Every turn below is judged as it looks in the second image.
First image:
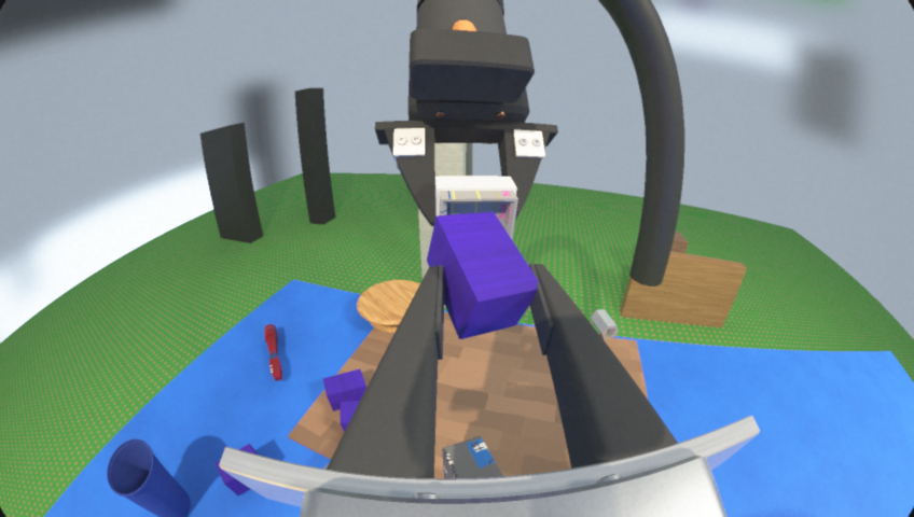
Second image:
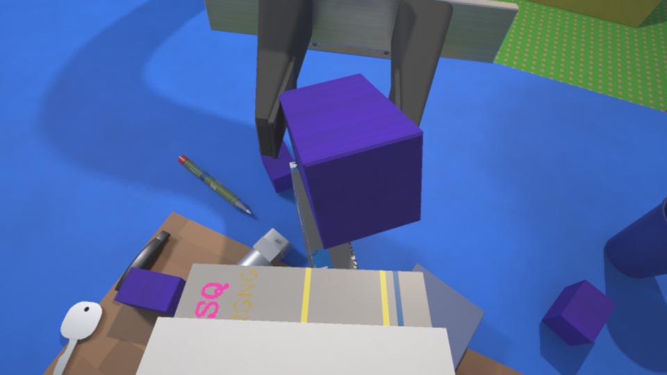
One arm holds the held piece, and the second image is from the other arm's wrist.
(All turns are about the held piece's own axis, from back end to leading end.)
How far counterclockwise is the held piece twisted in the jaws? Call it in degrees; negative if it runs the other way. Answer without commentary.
14

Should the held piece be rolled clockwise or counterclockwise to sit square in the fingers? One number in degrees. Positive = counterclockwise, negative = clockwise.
-14

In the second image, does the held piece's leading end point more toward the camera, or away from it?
toward
